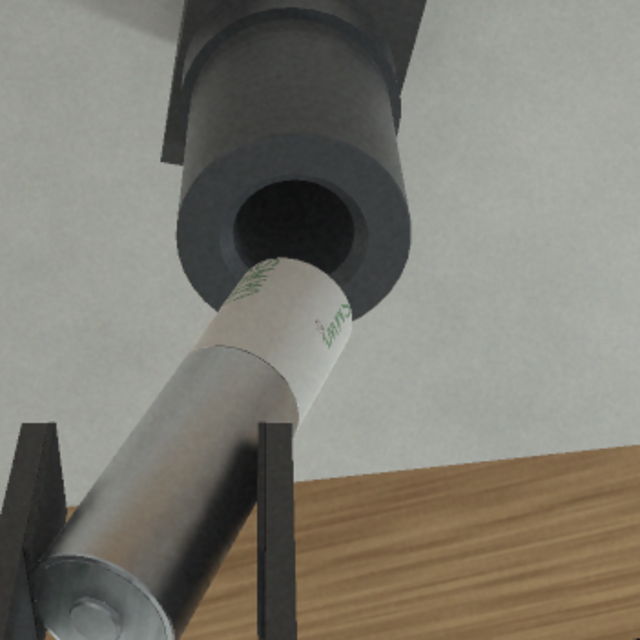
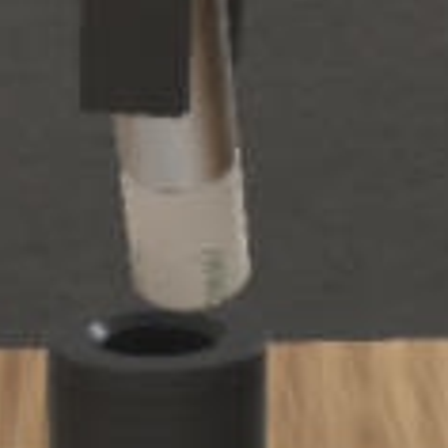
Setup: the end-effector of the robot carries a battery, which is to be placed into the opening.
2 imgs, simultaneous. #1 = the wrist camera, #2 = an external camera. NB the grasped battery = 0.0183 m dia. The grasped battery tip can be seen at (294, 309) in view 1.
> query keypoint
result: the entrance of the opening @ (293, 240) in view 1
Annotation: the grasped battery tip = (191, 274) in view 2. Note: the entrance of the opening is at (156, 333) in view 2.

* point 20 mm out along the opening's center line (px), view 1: (296, 312)
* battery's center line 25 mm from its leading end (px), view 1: (232, 407)
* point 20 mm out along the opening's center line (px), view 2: (156, 216)
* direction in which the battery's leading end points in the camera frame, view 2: [0.20, 0.71, 0.67]
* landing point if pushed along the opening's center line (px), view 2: (191, 336)
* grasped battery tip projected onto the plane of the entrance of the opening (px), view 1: (293, 272)
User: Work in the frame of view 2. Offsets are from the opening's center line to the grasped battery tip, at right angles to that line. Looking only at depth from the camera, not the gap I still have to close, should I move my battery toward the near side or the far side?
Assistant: Toward the far side.
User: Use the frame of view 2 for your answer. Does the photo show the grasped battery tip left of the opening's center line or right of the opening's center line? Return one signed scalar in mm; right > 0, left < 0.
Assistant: 5.6
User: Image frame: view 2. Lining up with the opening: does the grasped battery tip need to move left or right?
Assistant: left
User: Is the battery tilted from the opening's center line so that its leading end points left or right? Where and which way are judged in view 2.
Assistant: right
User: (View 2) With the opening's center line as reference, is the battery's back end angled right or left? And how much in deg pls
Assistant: left, 5°
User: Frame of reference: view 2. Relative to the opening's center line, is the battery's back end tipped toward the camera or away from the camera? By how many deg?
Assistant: toward, 20°
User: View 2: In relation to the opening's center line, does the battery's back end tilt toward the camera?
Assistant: yes
